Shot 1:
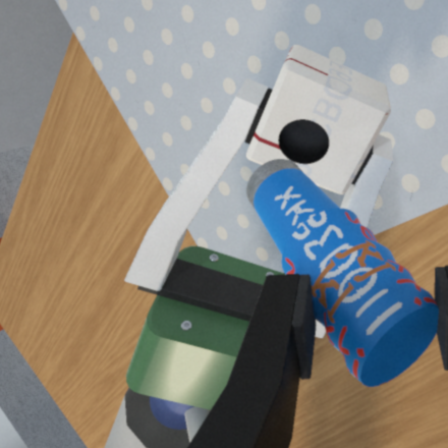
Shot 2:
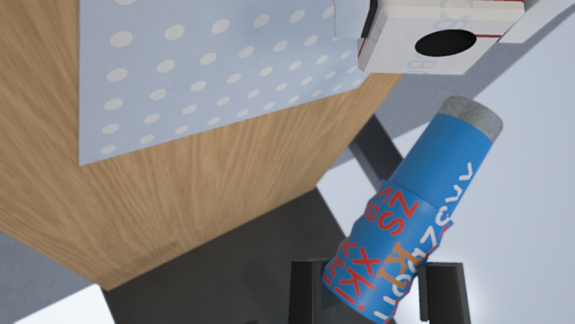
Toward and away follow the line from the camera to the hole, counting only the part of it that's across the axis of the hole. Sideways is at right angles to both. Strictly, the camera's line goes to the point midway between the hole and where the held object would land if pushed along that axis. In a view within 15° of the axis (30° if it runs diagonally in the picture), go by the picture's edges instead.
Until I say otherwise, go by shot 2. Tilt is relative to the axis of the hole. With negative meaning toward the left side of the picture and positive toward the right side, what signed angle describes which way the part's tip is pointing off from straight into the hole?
+33°
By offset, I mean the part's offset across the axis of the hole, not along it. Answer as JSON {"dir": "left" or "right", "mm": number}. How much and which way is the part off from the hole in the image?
{"dir": "right", "mm": 7.7}
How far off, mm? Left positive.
-7.7 mm
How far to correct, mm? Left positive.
7.7 mm
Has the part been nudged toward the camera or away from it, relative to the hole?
Toward it
